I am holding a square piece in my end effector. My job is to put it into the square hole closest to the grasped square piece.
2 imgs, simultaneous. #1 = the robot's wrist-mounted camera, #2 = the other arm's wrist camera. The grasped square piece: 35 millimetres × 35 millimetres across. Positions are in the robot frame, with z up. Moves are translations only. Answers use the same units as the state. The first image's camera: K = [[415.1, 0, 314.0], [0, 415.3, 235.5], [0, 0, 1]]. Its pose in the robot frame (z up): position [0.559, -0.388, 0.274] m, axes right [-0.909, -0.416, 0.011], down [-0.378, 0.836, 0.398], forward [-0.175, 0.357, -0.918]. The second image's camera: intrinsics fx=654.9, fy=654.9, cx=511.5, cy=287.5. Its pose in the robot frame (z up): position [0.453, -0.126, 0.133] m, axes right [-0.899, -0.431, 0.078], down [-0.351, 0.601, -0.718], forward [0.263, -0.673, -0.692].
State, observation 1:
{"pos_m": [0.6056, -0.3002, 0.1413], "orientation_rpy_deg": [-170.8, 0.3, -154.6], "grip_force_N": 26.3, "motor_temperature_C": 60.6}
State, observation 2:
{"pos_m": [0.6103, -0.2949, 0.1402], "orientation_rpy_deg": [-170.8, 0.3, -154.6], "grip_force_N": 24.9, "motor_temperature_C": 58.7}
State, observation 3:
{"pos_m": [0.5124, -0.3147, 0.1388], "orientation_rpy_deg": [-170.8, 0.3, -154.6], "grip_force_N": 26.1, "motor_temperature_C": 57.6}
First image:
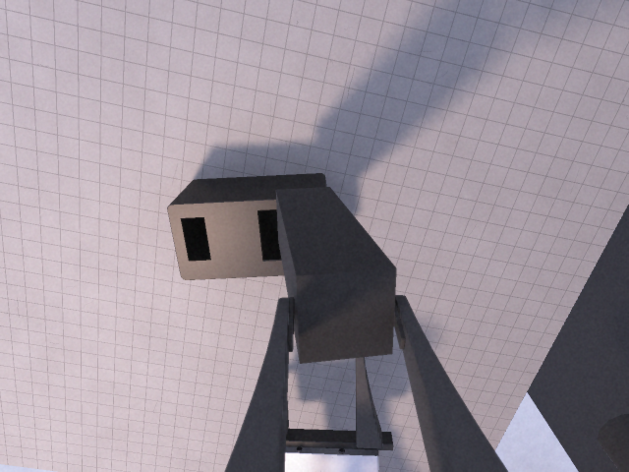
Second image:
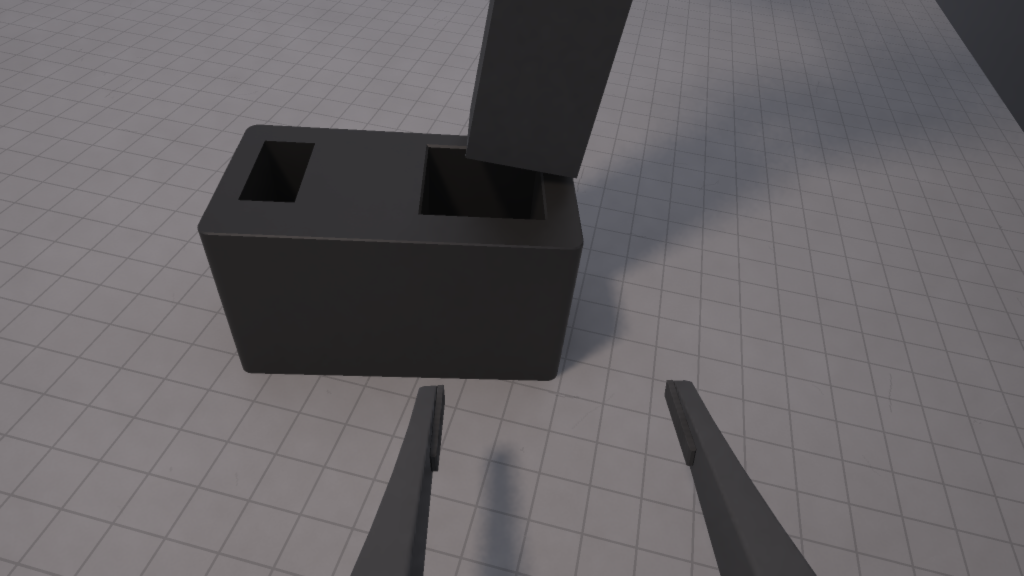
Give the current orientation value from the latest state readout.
[-170.8, 0.3, -154.6]
